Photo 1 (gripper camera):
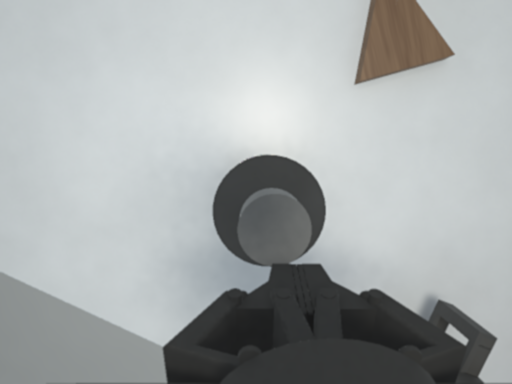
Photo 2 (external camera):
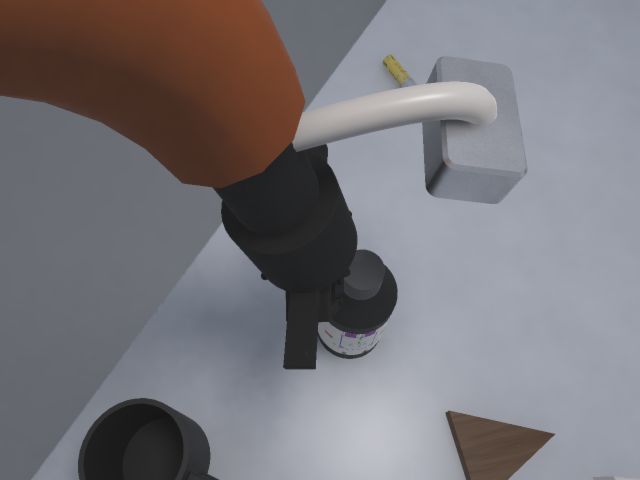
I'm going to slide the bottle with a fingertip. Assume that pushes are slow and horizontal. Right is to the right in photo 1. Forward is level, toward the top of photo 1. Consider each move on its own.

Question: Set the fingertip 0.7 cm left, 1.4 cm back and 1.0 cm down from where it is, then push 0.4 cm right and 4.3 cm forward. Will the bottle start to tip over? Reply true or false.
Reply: true

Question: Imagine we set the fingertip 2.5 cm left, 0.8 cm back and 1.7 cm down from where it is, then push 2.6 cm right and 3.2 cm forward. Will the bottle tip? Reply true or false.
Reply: true
